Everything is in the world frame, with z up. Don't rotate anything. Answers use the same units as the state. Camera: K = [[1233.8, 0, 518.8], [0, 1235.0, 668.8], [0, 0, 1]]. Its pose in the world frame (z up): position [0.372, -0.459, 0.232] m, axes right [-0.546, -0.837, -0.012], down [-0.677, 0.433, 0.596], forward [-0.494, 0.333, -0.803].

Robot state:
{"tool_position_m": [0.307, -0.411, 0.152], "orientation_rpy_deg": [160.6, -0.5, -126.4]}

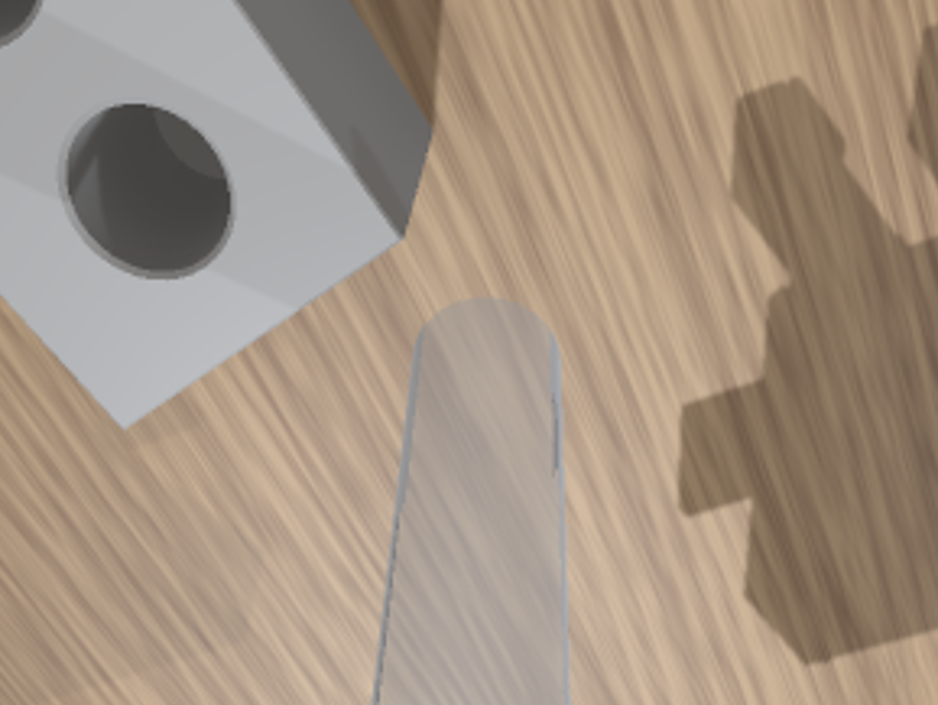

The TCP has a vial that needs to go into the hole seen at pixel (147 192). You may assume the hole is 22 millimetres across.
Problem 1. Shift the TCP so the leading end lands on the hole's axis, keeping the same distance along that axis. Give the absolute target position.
[0.348, -0.383, 0.152]

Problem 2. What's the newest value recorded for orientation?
[160.6, -0.5, -126.4]
